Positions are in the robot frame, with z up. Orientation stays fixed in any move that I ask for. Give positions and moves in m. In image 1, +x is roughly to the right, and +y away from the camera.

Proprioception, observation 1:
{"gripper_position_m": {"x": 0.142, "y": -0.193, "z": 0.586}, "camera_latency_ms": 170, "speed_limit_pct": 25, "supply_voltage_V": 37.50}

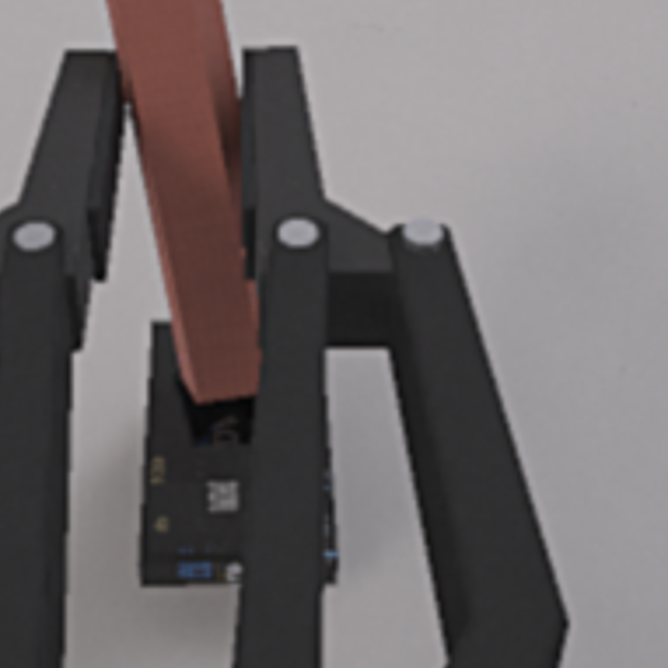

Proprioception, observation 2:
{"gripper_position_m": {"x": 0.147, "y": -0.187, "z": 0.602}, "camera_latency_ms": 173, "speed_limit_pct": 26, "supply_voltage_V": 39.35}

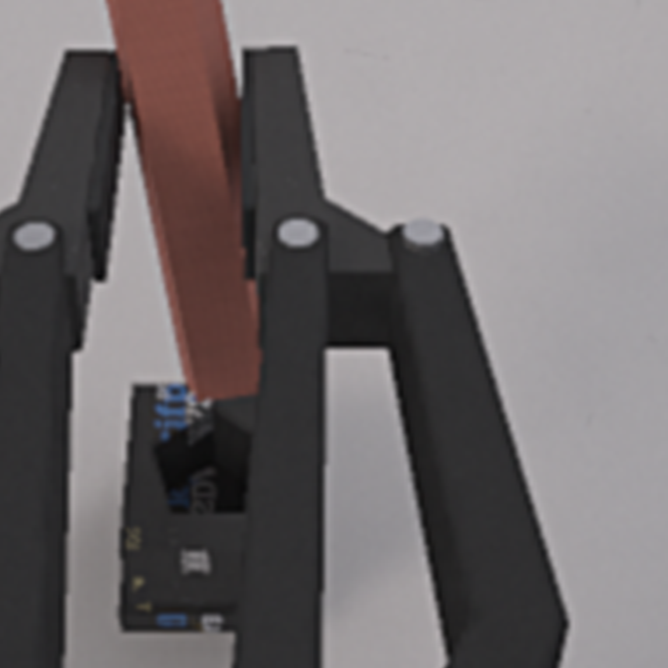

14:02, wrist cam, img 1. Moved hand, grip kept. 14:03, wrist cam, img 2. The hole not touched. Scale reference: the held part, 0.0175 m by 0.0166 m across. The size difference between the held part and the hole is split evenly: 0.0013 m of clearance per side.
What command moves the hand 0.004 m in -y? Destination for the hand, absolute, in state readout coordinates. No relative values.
{"x": 0.147, "y": -0.191, "z": 0.602}

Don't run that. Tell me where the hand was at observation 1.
{"x": 0.142, "y": -0.193, "z": 0.586}
